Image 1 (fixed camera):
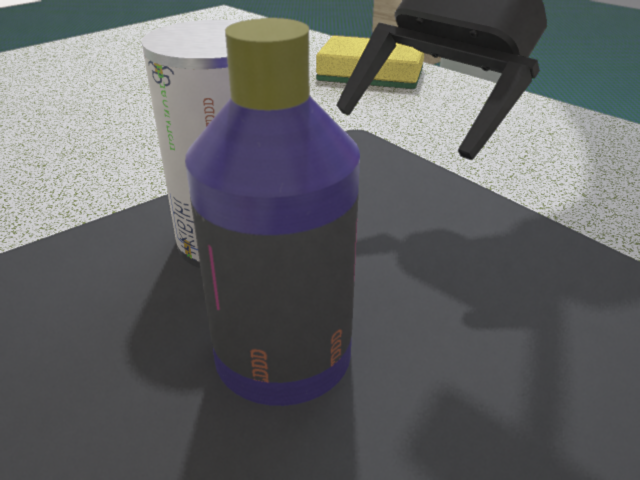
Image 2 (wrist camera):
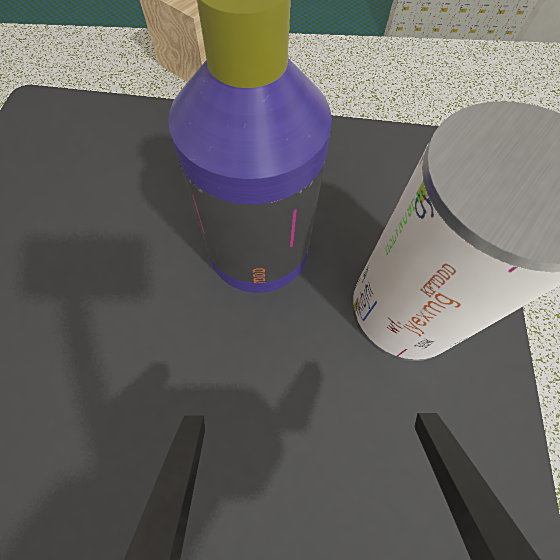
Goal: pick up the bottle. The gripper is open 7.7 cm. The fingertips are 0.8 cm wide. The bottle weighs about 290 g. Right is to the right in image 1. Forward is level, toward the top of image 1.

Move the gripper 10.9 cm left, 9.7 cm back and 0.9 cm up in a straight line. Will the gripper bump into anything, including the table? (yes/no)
yes
